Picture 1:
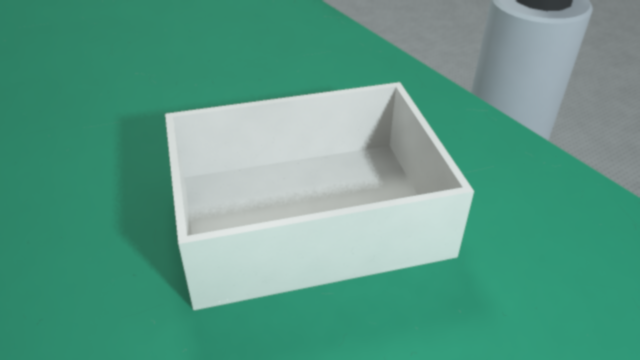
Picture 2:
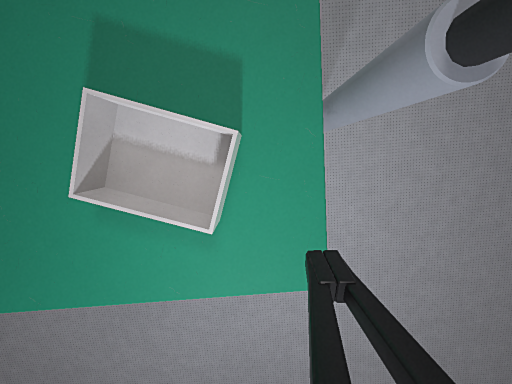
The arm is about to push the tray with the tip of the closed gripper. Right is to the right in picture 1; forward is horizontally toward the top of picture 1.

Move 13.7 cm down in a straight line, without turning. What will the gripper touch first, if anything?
Nothing
